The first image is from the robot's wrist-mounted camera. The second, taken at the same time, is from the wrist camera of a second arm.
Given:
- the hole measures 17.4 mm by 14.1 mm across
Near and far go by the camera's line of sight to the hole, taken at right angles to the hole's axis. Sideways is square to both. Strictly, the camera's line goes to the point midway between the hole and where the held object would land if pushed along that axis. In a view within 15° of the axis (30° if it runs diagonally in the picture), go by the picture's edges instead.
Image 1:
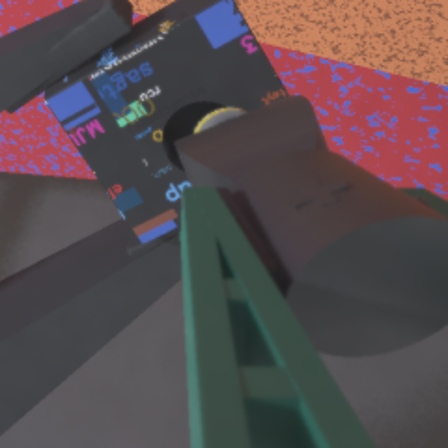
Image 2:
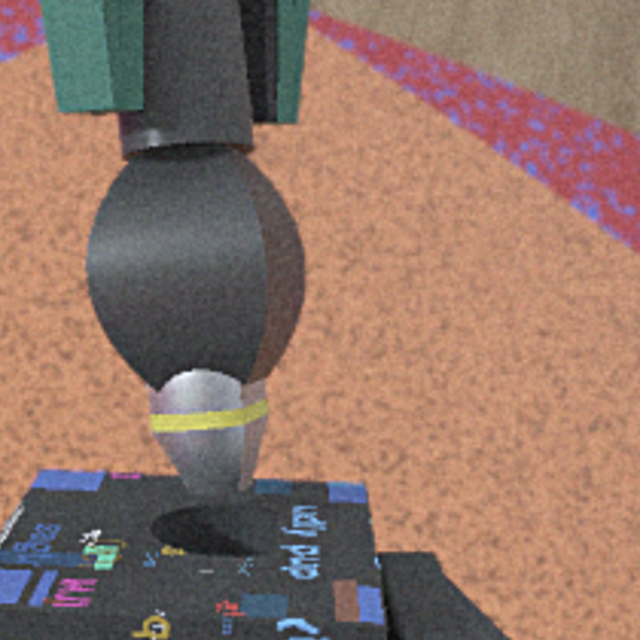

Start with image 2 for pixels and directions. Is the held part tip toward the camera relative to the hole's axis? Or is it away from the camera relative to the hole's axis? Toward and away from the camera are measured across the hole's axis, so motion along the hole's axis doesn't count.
Away

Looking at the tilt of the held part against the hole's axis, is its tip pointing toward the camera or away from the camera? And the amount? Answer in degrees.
10 degrees toward

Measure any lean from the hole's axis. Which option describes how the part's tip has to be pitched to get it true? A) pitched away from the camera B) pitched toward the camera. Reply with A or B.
A

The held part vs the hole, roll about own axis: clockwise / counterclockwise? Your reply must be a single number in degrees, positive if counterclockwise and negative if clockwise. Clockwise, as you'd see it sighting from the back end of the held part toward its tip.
-10

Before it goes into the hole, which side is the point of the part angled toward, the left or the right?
It's angled toward the right.
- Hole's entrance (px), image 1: (202,138)
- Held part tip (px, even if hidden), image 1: (219,136)
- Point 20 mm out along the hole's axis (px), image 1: (221,187)
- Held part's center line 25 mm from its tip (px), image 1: (260,173)
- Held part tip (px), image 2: (226,489)
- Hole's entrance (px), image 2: (227,529)
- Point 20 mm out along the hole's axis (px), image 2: (232,353)
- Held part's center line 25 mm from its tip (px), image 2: (202,268)
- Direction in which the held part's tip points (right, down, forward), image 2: [0.11, 0.98, 0.18]
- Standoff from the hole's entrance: 3.5 mm
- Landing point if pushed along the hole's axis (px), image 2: (225,518)
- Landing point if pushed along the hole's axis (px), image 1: (216,129)
